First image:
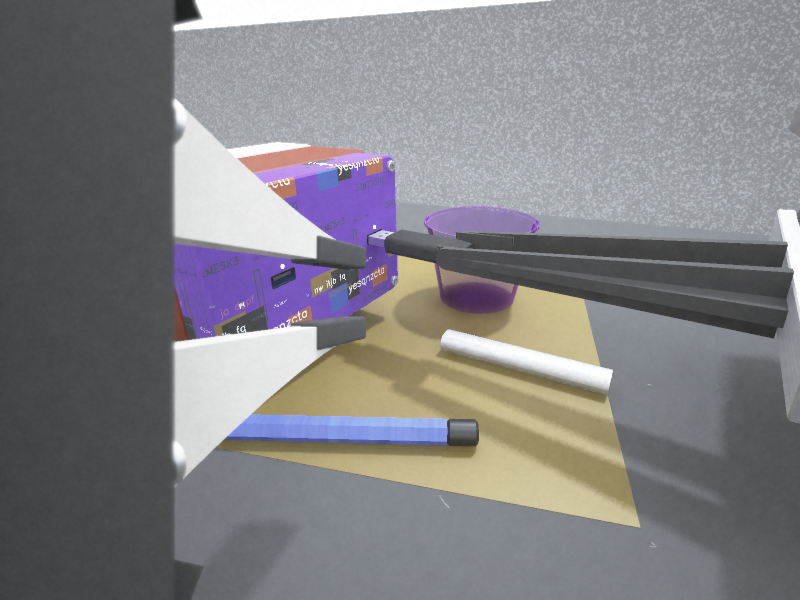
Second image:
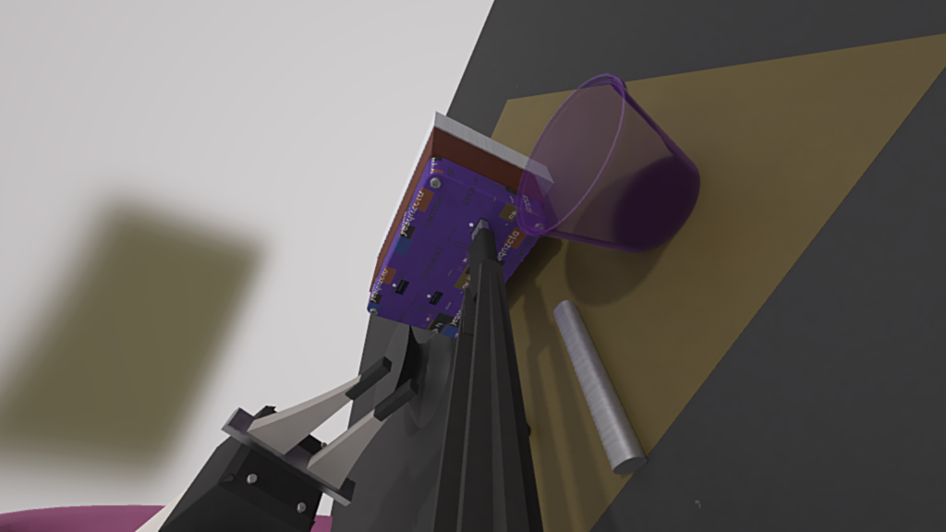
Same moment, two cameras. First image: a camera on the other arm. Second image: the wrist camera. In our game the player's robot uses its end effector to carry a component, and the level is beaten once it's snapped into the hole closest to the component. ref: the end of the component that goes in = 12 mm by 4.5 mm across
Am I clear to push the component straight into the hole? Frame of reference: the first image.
Yes. It's lined up and straight, so guide it straight in.

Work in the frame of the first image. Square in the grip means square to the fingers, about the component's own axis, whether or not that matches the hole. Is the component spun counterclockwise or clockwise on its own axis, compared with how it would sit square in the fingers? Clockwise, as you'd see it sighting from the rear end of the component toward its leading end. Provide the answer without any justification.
Clockwise

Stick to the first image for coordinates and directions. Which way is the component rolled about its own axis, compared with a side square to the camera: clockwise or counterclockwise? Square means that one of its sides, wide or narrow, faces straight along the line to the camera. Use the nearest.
Counterclockwise

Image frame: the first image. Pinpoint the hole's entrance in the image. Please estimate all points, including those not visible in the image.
(374, 236)

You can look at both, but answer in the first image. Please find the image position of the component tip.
(375, 237)

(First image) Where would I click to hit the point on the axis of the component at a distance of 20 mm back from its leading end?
(406, 243)

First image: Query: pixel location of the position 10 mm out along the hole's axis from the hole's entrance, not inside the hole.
(390, 239)

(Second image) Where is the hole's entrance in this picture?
(479, 227)

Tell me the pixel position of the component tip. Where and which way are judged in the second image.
(479, 228)

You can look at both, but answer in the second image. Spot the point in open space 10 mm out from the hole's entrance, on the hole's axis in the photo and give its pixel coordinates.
(480, 237)

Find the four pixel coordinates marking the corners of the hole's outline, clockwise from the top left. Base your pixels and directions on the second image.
(480, 218), (488, 221), (478, 237), (470, 234)

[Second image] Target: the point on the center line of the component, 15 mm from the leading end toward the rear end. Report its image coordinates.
(481, 243)

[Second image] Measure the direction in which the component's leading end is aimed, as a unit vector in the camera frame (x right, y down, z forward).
[-0.04, -0.64, 0.76]

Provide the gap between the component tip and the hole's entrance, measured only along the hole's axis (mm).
0.2

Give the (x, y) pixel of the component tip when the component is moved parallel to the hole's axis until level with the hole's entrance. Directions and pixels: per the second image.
(479, 227)

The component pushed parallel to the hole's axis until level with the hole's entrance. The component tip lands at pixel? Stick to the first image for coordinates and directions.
(374, 237)
